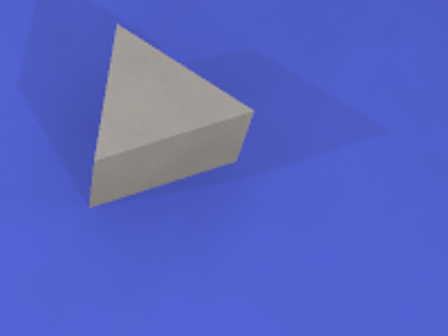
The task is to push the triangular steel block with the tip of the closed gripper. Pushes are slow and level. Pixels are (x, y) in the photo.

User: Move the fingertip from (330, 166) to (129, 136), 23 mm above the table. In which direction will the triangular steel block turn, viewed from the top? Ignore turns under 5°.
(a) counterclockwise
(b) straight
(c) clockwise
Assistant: c

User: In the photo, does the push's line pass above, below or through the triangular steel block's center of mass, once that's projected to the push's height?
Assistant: Below it

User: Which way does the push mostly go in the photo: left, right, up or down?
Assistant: left
